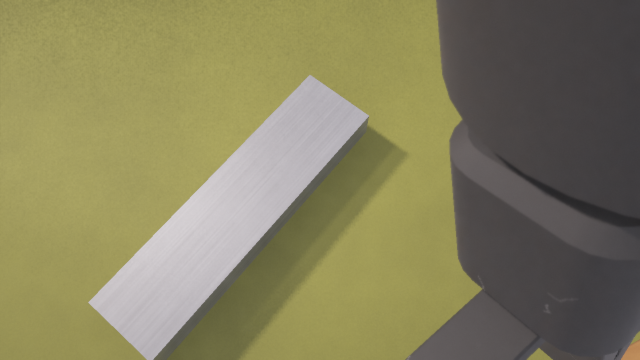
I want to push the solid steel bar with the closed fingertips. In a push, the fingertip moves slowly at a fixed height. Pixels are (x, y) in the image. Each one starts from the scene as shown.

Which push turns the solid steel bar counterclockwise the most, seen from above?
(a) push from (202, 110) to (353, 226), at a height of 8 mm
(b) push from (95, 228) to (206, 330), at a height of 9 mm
(b)

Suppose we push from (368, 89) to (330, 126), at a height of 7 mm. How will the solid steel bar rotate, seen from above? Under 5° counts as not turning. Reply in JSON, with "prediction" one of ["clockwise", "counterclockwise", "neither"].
{"prediction": "neither"}

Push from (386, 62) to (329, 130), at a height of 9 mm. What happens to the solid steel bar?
It slides along with almost no turn.

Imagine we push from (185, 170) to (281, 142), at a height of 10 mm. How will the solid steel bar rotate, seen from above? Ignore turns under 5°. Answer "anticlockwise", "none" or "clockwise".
clockwise

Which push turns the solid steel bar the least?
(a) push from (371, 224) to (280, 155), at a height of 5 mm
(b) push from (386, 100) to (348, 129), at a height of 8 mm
(b)

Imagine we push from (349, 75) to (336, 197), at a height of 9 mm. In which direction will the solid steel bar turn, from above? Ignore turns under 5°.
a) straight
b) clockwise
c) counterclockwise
b

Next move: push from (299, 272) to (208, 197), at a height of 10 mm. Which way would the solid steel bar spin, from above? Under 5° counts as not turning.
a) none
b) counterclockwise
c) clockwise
c

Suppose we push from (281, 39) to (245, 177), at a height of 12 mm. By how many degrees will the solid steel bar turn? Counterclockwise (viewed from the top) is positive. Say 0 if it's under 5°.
-13

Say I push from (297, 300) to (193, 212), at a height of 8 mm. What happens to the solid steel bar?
It slides, and turns clockwise by about 35° (seen from above).
